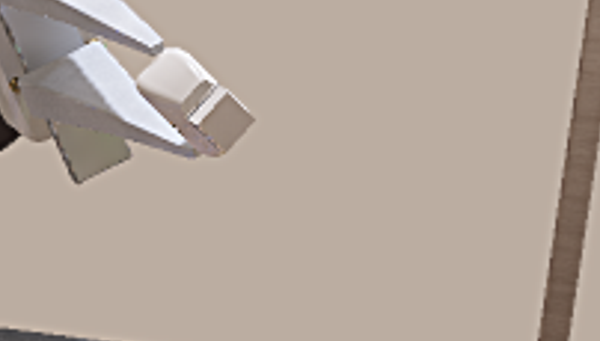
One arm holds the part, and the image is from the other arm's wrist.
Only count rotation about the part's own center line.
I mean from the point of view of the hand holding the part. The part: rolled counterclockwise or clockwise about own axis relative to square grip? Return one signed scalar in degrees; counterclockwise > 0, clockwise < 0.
-22.0
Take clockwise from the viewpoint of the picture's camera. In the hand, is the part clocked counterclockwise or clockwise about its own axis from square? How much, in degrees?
counterclockwise, 22.0 deg
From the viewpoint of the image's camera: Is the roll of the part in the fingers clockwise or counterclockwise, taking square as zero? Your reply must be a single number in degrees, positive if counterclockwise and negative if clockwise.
22.0
